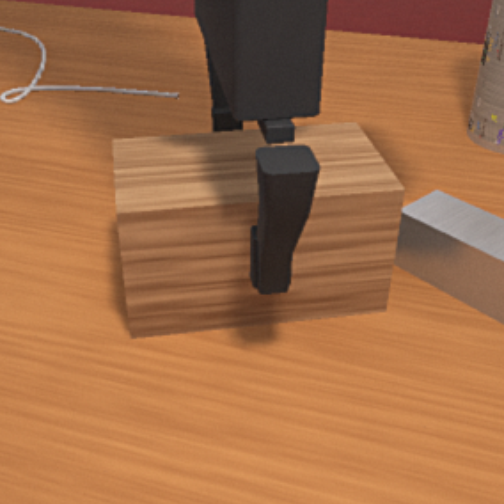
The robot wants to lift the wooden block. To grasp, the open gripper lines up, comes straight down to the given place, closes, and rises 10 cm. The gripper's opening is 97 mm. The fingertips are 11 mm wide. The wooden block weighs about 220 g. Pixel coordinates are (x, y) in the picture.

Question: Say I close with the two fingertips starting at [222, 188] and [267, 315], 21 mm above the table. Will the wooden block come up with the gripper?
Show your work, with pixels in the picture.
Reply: Way in: clear.
The fingers overlap it by 36 mm from their tips.
Width at the pads: 60 mm
Once gripped, the pads press on it head-on.
Weight: about 220 g
Center of mass: [248, 225], 3 mm horizontally from the middle of where it's gripped
The pads can hold that.
Answer: Yes.
